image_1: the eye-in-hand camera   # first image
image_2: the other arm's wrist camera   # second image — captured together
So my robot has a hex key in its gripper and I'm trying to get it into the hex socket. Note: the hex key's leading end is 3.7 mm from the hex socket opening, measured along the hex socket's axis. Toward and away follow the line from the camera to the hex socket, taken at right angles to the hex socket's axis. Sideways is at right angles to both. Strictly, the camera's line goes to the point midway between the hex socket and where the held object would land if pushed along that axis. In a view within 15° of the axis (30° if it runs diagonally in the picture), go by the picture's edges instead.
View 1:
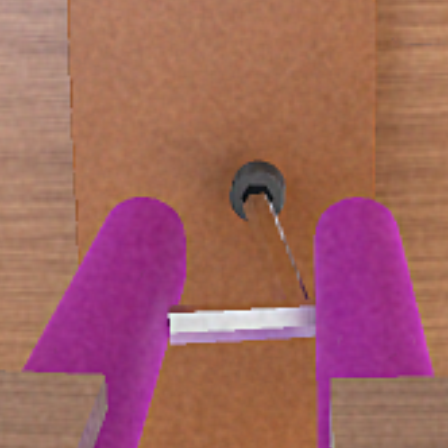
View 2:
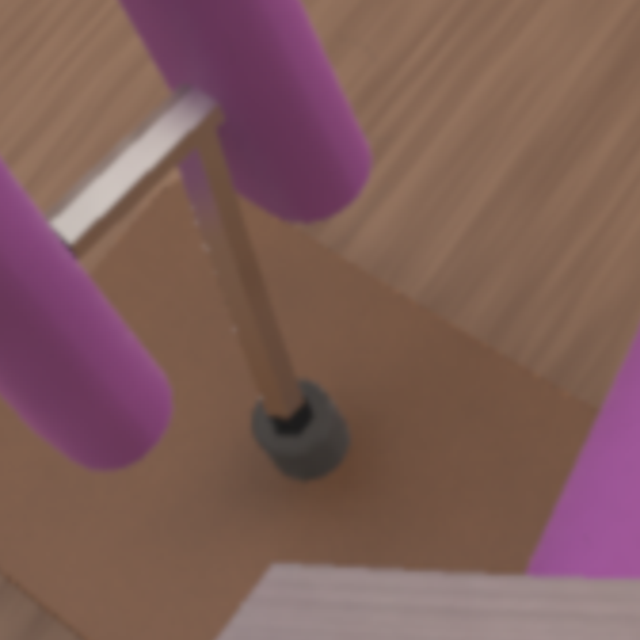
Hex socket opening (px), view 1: (257, 197)
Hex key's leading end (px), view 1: (257, 205)
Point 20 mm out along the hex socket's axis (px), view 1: (251, 236)
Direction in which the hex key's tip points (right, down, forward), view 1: [-0.12, -0.18, 0.98]
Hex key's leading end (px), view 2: (282, 400)
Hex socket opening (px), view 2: (290, 415)
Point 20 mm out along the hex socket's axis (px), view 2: (229, 329)
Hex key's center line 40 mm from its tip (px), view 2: (199, 159)
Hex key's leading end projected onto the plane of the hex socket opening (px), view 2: (293, 415)
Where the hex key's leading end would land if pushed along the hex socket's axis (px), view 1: (258, 198)
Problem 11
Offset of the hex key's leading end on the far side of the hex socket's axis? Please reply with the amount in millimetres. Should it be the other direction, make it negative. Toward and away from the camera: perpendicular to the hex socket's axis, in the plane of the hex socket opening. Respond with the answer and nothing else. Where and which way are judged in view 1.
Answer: 0.1
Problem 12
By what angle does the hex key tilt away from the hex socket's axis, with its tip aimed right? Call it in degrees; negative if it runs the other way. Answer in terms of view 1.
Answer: -8.8
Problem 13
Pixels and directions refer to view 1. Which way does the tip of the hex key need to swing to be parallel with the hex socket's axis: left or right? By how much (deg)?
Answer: Right, 8.8°
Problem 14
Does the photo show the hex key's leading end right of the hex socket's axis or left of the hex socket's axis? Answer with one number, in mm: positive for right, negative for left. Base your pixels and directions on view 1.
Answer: 0.2
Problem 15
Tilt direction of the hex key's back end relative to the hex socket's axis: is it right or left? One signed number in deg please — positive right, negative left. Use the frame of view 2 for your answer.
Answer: 8.7
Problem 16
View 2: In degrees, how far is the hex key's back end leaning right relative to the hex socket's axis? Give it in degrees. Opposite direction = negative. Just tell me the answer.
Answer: 8.7
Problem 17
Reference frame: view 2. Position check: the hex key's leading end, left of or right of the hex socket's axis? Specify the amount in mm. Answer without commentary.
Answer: Right, 0.2 mm
